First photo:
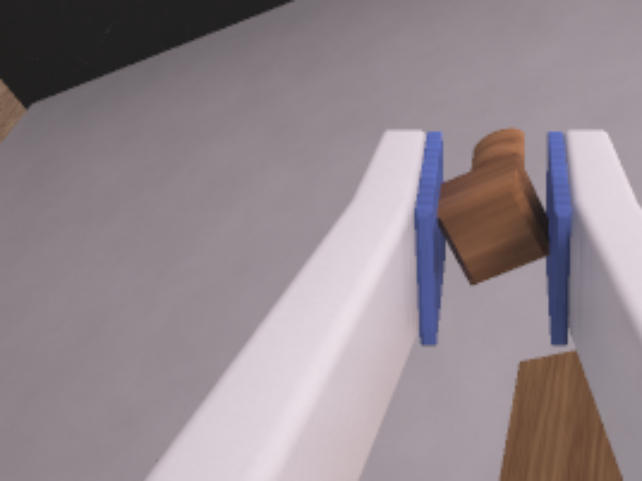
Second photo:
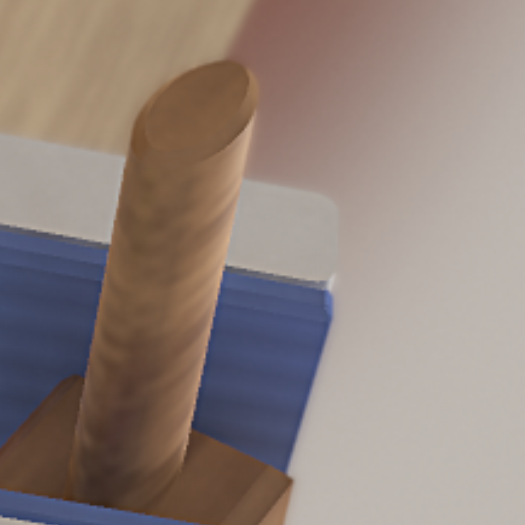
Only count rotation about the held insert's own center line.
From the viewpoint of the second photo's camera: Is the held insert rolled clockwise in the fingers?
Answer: yes
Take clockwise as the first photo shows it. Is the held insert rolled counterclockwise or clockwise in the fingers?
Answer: counterclockwise
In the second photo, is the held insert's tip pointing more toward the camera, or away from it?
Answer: toward
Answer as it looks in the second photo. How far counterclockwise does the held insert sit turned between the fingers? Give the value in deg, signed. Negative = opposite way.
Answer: -25
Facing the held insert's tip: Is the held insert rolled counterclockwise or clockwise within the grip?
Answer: clockwise
